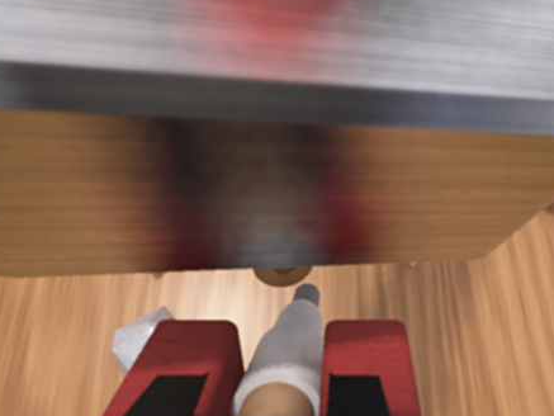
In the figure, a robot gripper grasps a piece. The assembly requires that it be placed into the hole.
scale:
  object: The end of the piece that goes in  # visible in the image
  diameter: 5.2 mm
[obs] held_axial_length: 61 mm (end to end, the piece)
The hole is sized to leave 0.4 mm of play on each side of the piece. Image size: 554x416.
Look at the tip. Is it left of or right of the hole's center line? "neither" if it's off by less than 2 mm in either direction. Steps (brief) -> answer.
Tip at (307, 294), hole at (283, 262)
Gap along the axis ≈ 10.6 mm
Pushed straight in, it lands at (299, 266)
Its miss has a component of 14.2 px right
Scale that way ≈ 4.56 px/mm
Offset = 14.2 / 4.56 = 3.1 mm
Answer: right

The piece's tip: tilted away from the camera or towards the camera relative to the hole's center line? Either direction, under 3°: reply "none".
away

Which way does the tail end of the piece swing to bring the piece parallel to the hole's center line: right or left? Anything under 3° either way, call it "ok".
right

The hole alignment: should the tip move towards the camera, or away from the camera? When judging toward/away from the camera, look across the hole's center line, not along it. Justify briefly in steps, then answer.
Tip at (307, 294), hole at (283, 262)
Gap along the axis ≈ 10.6 mm
Pushed straight in, it lands at (299, 266)
Its miss has a component of 7.5 px away from the camera
Scale that way ≈ 3.75 px/mm
Offset = 7.5 / 3.75 = 2.0 mm
Answer: towards

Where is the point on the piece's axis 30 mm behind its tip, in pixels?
(288, 371)

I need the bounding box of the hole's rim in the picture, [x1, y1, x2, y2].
[270, 251, 297, 273]

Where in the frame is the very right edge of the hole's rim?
(296, 259)

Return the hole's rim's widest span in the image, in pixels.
27 px

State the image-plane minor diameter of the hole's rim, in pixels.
22 px

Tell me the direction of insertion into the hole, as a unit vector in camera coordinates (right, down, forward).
[-0.25, -0.50, 0.83]

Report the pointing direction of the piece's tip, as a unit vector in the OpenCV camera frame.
[-0.01, -0.22, 0.98]
